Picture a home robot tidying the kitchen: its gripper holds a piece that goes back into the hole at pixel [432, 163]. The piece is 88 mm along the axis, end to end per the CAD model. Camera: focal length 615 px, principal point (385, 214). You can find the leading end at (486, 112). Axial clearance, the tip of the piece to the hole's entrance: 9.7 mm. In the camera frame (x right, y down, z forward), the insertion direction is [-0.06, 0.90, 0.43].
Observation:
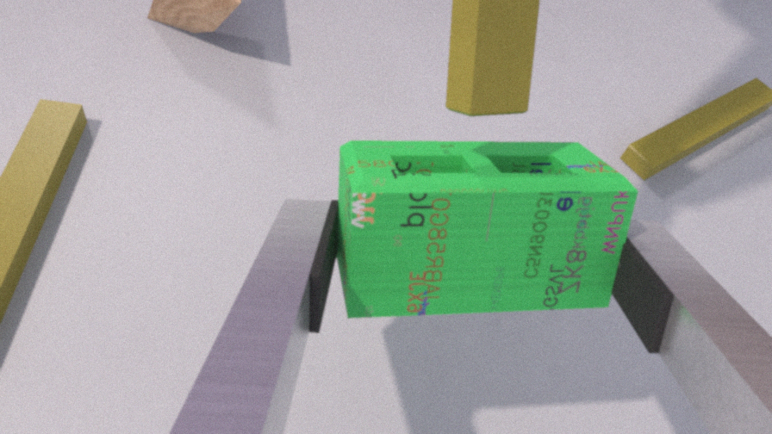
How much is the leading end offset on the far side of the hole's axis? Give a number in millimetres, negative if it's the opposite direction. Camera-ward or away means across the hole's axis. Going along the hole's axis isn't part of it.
2.6
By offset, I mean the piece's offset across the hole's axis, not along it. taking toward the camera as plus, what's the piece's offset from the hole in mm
-2.6 mm
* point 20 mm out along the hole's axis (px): (444, 51)
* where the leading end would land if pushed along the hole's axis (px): (479, 163)
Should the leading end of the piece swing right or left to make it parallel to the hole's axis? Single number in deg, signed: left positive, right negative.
2.5
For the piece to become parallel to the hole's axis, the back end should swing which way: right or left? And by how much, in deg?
right, 2.5°
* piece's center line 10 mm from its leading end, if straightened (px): (494, 54)
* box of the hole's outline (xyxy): [390, 154, 477, 172]
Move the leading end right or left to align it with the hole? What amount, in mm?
left, 8.4 mm
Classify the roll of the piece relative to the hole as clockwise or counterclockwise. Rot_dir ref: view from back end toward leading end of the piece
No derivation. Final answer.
counterclockwise
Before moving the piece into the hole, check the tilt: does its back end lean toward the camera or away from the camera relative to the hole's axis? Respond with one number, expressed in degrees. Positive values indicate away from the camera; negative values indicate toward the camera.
6.1
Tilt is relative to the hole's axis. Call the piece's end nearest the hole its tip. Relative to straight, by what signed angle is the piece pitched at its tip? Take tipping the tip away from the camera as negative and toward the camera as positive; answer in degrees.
+6.1°
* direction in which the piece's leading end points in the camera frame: [-0.03, 0.95, 0.32]
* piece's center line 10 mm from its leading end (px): (491, 53)
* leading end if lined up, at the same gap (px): (438, 111)
